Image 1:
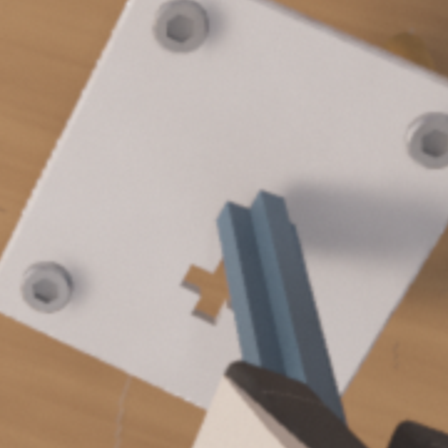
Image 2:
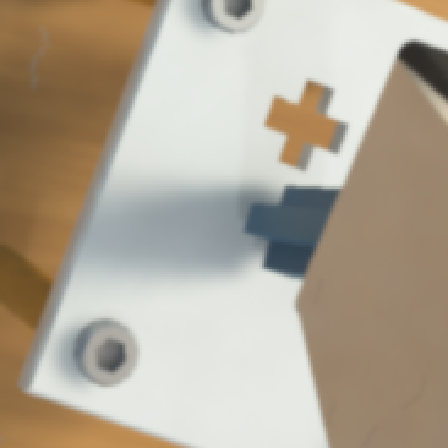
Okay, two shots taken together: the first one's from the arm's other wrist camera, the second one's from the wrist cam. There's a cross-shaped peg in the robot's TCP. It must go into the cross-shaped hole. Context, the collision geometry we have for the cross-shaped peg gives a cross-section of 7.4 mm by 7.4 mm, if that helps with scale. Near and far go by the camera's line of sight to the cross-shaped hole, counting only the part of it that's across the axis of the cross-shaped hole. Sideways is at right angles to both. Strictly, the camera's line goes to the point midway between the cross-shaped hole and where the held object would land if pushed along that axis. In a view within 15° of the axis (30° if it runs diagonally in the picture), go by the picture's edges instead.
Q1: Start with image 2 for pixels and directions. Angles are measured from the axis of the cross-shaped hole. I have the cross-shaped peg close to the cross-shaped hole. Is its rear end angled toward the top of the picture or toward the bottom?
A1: Top
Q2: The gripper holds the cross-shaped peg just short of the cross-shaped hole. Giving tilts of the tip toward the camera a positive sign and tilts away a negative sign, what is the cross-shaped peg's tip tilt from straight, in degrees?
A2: -10.2°
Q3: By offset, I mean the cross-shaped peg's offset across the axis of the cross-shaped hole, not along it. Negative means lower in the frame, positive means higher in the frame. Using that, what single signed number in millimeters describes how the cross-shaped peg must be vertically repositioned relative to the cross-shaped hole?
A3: +9.1 mm
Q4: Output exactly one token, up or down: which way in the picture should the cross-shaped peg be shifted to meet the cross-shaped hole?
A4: up
